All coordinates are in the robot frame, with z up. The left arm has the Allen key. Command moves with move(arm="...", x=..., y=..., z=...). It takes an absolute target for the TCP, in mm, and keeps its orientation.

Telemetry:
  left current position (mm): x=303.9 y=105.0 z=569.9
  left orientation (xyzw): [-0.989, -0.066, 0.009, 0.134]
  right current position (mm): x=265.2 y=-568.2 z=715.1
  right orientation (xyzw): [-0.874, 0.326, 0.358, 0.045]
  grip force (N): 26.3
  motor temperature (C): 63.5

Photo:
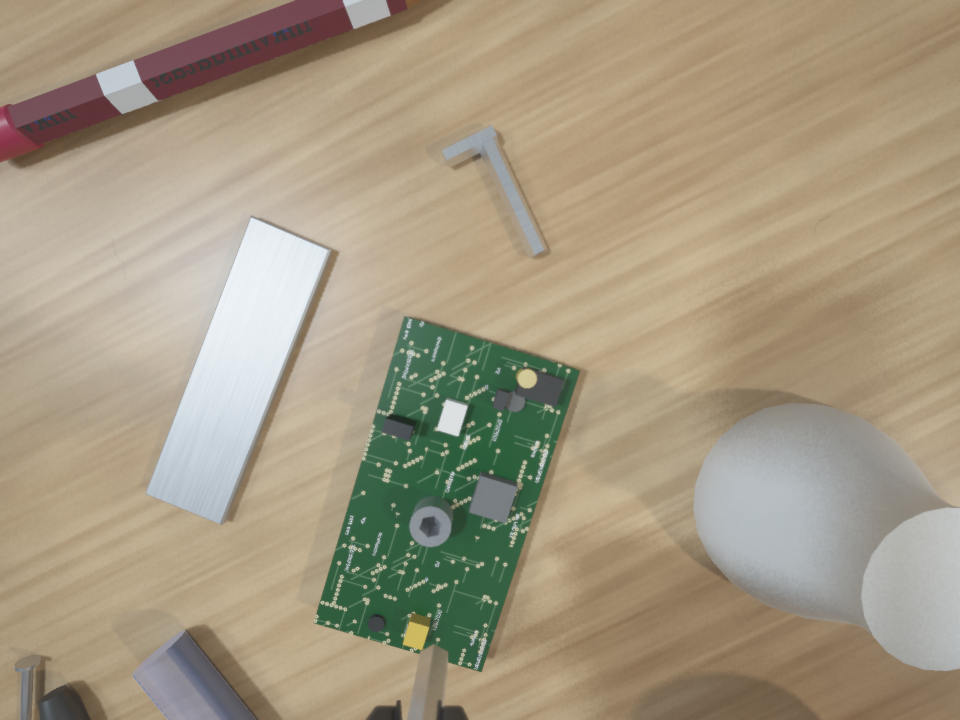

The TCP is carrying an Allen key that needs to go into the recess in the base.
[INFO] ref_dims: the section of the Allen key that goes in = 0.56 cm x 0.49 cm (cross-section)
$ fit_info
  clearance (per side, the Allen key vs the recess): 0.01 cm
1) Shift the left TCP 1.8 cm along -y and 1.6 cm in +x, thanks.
move(arm="left", x=319.9, y=87.0, z=569.9)

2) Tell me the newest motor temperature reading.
63.5 C
